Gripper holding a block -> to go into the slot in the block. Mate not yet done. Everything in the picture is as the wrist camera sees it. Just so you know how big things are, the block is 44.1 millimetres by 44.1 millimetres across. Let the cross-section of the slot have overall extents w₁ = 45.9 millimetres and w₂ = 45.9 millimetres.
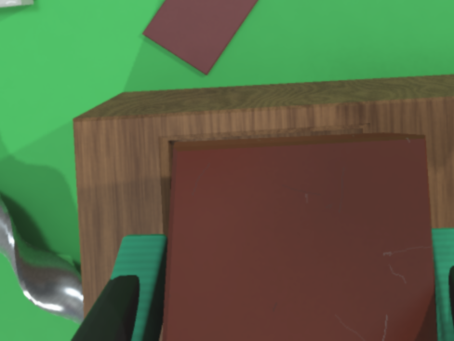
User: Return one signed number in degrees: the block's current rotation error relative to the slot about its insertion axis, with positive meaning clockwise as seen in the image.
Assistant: 4
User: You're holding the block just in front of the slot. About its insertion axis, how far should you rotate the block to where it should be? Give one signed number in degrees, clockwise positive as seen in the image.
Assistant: -4°
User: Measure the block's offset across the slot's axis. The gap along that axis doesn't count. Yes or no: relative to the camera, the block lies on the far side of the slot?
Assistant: No
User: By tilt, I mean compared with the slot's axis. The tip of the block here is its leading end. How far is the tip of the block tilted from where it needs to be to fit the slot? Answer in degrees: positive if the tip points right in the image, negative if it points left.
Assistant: -13°
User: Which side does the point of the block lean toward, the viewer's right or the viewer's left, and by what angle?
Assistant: The viewer's left, 13°
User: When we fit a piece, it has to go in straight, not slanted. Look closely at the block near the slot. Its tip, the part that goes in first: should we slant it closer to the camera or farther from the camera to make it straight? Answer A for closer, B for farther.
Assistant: A
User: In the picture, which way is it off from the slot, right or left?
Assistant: right
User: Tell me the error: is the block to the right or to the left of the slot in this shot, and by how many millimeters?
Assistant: To the right, 3.9 millimeters
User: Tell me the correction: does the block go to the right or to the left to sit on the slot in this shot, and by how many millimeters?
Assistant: To the left, 3.9 millimeters
